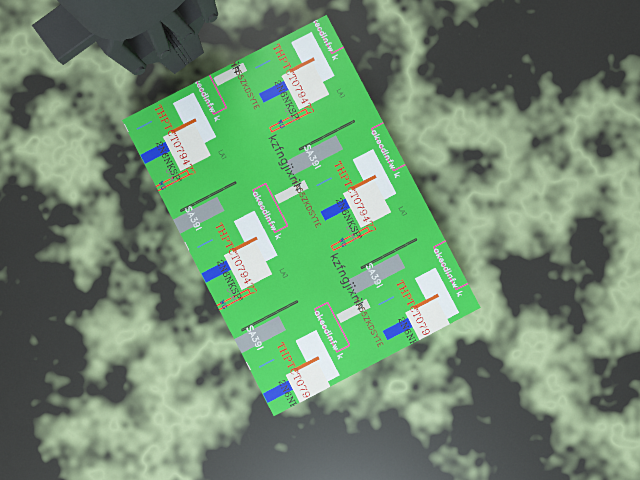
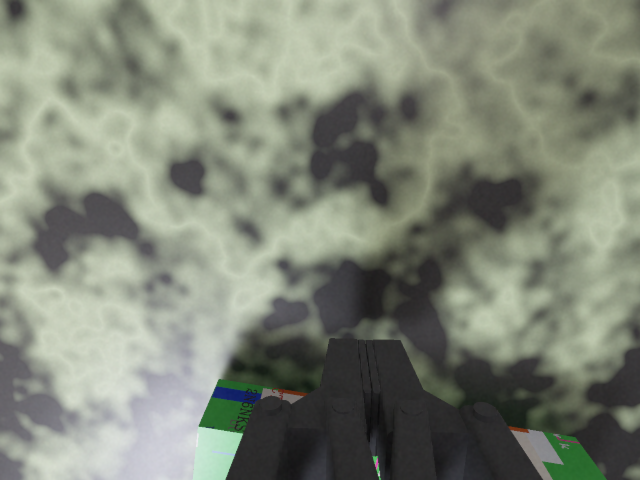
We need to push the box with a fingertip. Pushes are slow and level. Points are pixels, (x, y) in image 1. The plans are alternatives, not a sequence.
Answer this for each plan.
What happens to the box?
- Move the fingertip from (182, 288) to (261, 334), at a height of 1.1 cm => It slides, and turns counterclockwise by about 15° (seen from above).
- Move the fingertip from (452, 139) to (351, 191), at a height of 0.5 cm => It slides along with almost no turn.
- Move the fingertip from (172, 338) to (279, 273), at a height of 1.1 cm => It slides, and turns counterclockwise by about 15° (seen from above).
